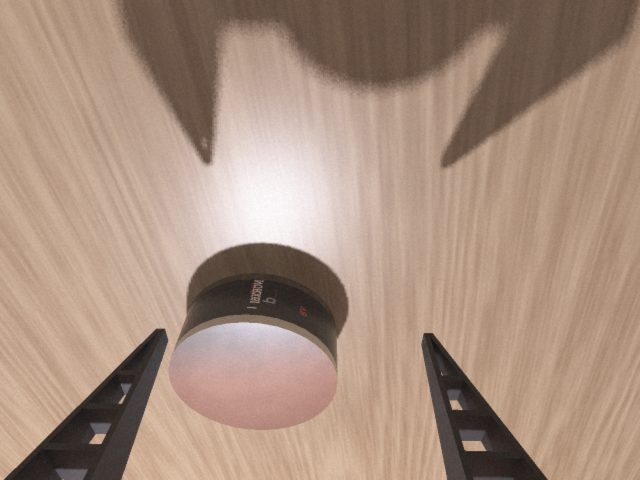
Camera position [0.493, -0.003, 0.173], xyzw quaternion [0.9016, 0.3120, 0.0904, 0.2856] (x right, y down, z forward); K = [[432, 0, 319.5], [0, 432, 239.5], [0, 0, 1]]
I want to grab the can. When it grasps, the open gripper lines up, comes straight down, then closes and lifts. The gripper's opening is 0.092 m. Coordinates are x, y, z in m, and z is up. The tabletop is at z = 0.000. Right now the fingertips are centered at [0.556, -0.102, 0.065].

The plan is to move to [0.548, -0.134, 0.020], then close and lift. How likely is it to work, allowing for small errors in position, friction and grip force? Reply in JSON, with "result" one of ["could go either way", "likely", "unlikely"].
{"result": "unlikely"}

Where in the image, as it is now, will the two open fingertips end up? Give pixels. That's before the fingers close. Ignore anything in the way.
[149, 292] and [343, 295]

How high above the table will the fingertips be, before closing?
0.020 m
